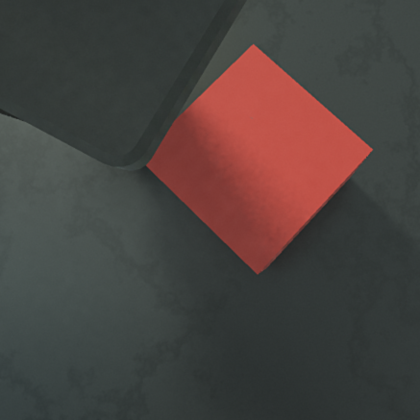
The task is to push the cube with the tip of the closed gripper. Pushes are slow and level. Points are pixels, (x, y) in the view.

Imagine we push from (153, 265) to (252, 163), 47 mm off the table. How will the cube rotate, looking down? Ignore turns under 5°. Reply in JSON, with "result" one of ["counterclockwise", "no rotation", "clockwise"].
{"result": "no rotation"}
